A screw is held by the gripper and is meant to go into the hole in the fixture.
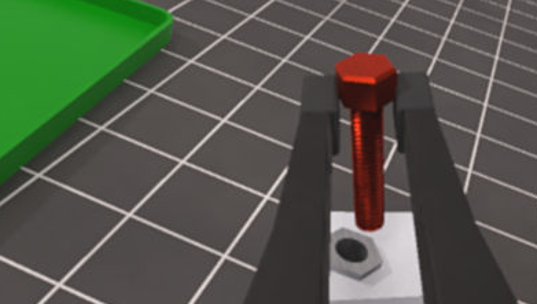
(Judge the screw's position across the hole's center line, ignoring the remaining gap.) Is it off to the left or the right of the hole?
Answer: right
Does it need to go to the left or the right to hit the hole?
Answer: left
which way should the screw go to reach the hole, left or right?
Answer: left
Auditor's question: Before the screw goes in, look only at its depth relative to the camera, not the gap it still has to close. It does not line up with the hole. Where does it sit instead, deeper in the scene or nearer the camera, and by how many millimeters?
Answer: Nearer the camera, 2.0 mm
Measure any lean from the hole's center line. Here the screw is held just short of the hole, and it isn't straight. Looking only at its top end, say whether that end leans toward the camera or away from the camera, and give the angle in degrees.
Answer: Toward the camera, 6°
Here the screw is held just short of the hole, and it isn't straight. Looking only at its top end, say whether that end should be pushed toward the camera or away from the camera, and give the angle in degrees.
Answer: Away from the camera, 6°
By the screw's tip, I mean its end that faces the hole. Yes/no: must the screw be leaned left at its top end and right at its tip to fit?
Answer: no
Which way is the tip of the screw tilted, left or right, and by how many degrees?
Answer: Right, 16 degrees
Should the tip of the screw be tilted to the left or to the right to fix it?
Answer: The tip should be tilted to the left.
